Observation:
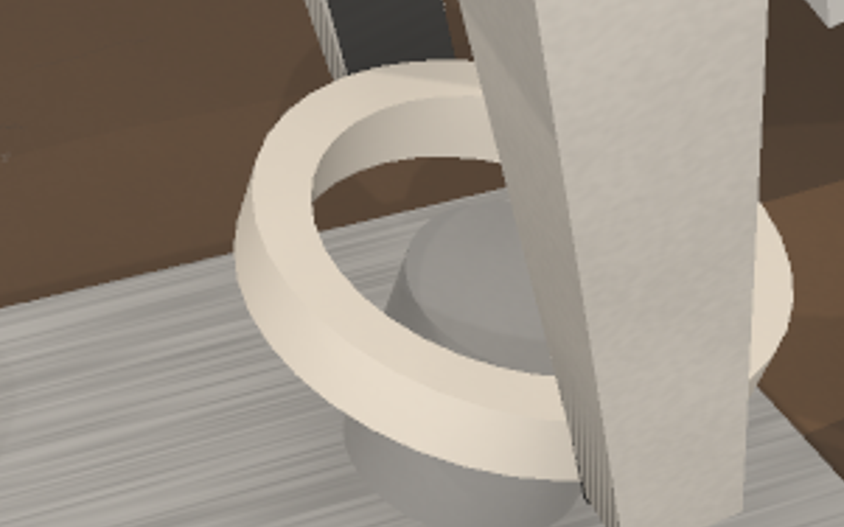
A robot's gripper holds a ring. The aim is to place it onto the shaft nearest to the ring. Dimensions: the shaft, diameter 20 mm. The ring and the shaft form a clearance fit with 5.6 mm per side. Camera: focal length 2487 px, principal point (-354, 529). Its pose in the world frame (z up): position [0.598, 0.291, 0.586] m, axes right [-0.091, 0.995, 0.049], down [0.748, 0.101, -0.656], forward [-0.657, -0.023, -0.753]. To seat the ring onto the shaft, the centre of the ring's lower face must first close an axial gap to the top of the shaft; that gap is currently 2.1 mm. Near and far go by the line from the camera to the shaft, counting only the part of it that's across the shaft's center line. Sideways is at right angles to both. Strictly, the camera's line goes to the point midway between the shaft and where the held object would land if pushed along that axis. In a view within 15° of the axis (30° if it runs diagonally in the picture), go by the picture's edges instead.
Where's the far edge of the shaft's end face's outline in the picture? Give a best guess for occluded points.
(564, 213)
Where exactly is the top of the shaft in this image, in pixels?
(533, 286)
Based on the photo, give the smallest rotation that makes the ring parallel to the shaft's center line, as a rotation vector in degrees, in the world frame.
[0, 0, 0]
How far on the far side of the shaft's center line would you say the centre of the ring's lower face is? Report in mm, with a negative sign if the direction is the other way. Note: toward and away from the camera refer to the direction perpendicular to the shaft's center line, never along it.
-5
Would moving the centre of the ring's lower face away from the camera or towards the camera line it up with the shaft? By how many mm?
Away, 5 mm
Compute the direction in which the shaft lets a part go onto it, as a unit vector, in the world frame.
[0.00, 0.00, -1.00]
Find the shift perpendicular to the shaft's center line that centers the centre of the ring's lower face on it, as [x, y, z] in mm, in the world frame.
[-3.2, 4.2, 0.0]
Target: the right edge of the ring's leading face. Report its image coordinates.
(754, 384)
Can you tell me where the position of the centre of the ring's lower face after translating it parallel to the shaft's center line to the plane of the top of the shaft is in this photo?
(485, 309)
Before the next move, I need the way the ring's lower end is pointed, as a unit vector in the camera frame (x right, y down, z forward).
[-0.05, 0.65, 0.75]
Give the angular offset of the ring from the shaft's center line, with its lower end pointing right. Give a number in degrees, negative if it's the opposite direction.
-0.1
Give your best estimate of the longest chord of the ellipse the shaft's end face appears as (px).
264 px
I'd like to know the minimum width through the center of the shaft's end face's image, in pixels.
163 px
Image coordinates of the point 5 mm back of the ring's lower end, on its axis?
(513, 241)
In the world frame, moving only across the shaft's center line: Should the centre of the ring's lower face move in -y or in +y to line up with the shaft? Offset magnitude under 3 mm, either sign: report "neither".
+y
